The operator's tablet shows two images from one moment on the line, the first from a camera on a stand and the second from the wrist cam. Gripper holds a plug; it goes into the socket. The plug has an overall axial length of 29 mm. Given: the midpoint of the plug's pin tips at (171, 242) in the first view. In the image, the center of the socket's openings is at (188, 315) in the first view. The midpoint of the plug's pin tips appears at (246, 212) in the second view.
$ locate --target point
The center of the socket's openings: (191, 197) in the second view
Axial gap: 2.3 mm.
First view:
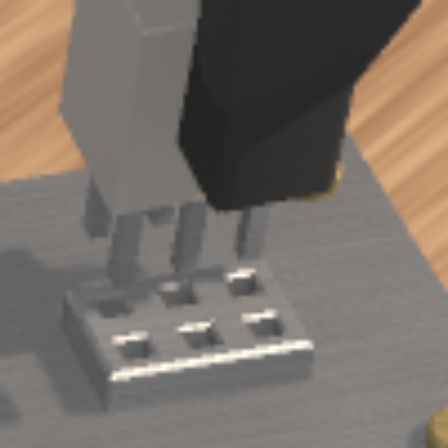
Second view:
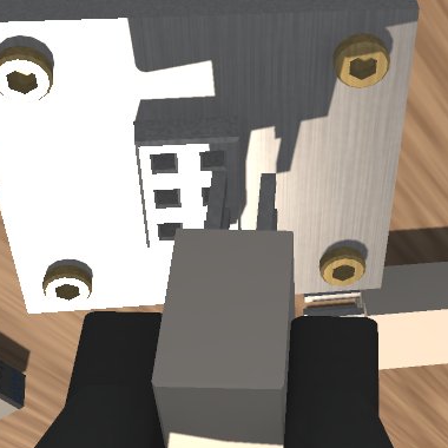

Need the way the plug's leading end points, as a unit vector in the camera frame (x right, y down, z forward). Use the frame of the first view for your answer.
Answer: [-0.10, 0.65, 0.76]
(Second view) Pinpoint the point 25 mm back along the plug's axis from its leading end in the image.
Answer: (227, 405)
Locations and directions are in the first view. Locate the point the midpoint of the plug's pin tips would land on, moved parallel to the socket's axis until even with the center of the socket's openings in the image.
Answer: (169, 267)
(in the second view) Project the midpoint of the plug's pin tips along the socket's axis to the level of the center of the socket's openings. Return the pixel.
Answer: (244, 197)
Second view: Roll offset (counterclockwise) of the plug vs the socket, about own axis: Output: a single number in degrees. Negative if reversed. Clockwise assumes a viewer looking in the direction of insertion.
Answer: 2.5
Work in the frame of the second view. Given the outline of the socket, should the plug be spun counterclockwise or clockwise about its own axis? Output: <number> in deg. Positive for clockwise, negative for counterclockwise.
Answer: 2.5
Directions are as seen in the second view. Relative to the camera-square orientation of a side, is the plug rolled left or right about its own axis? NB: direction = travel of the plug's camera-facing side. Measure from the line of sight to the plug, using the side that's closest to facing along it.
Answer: Left
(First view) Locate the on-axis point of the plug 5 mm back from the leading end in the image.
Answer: (179, 195)
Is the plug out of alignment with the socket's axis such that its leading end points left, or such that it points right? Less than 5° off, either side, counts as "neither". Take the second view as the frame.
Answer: Right
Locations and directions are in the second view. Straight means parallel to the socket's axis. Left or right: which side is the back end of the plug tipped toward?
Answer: Left
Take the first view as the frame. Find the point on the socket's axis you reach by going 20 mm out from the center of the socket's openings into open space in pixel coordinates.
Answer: (208, 93)
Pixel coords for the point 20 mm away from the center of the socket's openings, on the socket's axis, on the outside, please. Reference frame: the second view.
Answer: (202, 342)
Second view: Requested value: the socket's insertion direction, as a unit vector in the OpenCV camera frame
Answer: [-0.15, -0.76, 0.63]
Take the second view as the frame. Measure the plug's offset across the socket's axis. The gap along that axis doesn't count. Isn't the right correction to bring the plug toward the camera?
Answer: Yes
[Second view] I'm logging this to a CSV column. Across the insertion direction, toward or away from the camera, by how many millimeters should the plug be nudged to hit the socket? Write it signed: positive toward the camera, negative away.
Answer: 0.8
